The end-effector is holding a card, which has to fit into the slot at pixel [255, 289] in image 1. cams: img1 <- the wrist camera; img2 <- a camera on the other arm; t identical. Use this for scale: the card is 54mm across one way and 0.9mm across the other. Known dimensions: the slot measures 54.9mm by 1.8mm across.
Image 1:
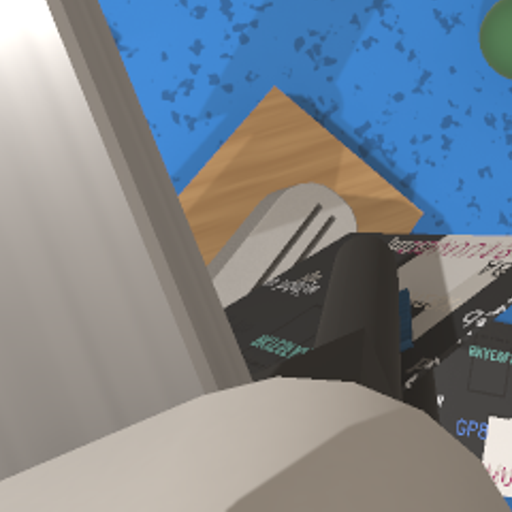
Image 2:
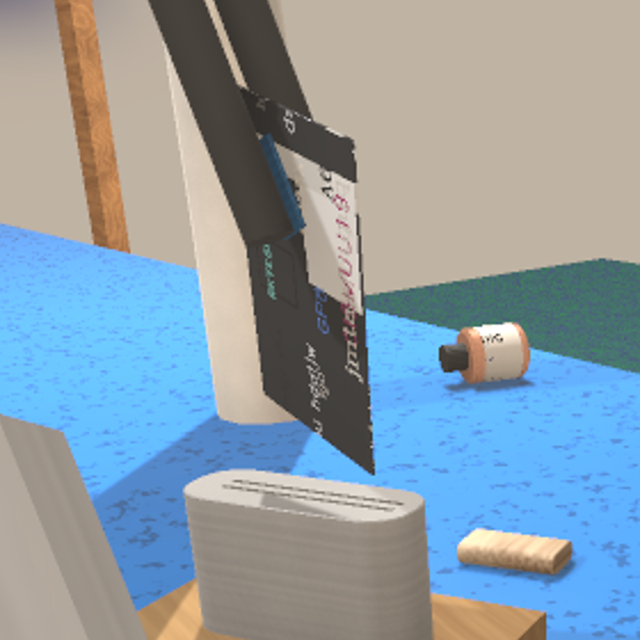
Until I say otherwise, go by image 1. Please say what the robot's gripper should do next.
Tilt the card's back end 14° to the left, pivoting on its leading end. Twist it 25° anticlockwise, as seen from its back end. Shift the card 0.6 mm to the right and 1.9 mm toward the bottom of the picture. Then push it straight in.
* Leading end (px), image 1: [262, 287]
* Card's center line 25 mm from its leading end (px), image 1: [306, 295]
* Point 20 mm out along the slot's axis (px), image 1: [266, 296]
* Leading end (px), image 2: [316, 433]
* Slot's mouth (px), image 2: [315, 492]
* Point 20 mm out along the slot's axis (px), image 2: [308, 421]
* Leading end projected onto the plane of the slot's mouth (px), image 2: [322, 490]
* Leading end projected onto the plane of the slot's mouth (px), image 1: [253, 282]
